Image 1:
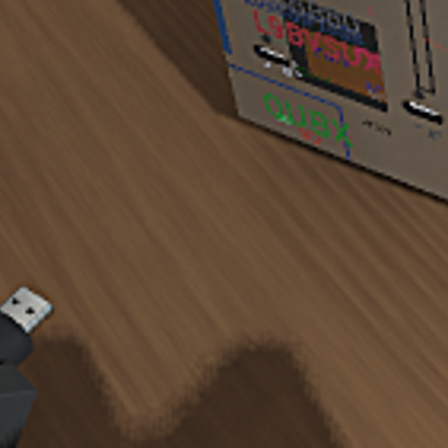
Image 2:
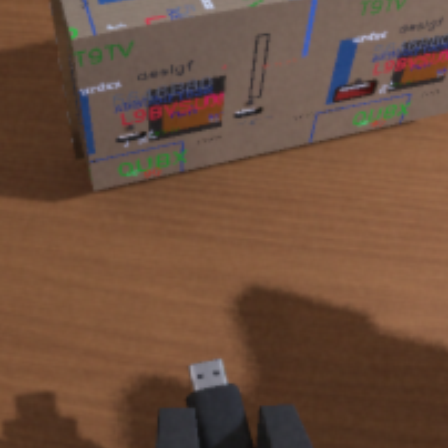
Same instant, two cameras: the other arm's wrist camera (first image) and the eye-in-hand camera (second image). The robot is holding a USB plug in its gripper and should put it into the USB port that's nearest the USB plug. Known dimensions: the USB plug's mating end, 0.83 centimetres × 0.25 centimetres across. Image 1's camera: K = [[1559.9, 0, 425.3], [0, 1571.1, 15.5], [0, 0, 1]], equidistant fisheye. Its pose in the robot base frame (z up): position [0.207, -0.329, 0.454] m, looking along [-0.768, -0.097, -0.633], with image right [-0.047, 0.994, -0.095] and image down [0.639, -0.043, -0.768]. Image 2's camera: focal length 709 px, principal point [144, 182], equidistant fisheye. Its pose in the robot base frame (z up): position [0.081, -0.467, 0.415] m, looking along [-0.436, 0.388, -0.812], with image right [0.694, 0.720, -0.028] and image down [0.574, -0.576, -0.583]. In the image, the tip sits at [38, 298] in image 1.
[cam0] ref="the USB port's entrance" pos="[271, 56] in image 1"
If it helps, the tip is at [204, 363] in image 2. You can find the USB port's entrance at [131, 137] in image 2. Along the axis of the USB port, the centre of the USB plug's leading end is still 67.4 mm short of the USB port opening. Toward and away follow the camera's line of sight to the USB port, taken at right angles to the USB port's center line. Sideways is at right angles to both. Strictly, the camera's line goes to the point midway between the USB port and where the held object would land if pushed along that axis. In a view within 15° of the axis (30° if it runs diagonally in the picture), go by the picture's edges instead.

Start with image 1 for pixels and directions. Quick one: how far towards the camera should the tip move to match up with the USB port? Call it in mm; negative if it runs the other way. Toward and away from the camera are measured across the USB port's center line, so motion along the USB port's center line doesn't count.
-0.2

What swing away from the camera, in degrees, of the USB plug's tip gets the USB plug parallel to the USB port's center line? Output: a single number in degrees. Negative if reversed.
3.1

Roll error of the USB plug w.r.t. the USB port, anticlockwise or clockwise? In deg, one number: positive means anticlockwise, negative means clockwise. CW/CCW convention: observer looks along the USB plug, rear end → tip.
-1.0

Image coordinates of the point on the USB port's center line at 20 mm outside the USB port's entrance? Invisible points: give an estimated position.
[206, 121]

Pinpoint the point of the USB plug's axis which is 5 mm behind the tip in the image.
[17, 317]

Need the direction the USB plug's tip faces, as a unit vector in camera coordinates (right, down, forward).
[0.58, -0.58, 0.58]

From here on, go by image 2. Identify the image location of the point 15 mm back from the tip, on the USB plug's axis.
[219, 425]

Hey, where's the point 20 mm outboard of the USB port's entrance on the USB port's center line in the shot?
[149, 195]

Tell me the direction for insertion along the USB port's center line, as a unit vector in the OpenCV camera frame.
[-0.24, -0.78, 0.57]

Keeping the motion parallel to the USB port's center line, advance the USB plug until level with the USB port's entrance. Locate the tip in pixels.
[133, 137]

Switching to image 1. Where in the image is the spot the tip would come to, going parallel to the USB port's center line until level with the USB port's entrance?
[274, 58]
